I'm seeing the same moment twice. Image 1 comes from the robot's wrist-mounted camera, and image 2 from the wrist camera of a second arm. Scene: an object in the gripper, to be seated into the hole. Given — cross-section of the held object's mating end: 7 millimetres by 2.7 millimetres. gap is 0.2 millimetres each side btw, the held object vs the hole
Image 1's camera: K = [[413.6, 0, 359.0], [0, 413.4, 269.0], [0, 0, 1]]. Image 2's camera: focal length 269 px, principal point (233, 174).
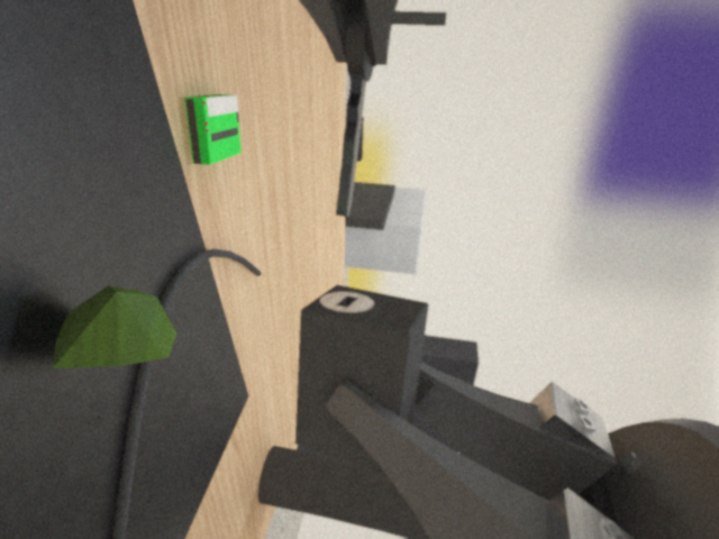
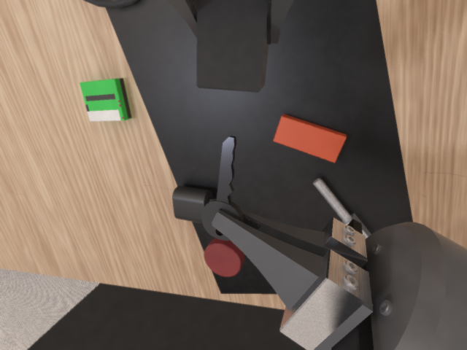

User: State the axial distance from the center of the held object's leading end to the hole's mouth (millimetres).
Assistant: 20.2

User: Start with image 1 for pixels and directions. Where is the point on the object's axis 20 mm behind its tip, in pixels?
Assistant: (352, 126)

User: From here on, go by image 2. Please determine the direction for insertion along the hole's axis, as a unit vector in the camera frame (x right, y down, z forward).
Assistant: [0.06, -0.92, -0.39]

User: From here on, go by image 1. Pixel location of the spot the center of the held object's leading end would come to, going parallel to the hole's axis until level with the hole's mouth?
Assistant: (336, 296)

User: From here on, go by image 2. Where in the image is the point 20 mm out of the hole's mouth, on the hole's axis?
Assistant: (235, 139)

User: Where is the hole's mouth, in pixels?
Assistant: (238, 86)

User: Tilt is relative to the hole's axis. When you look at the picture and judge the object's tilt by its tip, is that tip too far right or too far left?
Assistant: The tip is too far right.

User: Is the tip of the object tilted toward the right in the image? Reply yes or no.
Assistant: yes

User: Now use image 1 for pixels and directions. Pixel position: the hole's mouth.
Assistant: (347, 301)

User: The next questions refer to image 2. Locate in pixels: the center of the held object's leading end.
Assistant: (232, 136)

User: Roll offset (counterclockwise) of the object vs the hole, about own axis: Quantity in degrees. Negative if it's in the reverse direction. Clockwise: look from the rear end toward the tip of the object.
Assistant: 12

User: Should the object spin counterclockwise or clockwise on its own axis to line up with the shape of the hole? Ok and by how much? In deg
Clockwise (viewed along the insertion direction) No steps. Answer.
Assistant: 12 deg clockwise

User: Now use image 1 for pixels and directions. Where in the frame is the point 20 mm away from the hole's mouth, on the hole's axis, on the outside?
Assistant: (353, 219)

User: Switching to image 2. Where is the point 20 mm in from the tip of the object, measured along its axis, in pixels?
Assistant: (227, 181)

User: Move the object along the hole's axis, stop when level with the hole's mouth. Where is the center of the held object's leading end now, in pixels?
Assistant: (235, 85)

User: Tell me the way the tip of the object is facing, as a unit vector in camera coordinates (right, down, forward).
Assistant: [0.12, -0.92, -0.37]

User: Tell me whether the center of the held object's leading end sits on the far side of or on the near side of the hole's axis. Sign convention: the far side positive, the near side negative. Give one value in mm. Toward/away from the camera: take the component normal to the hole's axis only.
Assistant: 3.8

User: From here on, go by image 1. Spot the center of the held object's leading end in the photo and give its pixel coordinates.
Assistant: (342, 215)

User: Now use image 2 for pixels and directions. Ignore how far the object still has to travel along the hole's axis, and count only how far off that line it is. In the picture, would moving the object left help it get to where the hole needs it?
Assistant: No

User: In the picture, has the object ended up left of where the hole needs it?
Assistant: Yes

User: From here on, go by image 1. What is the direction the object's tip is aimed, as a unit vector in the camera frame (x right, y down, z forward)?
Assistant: [-0.13, 0.96, 0.25]

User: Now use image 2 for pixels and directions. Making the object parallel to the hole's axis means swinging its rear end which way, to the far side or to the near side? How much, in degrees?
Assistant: 1 deg to the far side

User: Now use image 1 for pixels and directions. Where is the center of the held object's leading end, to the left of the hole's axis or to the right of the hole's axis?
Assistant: Left

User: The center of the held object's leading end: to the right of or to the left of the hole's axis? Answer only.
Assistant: Left

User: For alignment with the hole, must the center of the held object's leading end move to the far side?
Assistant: No
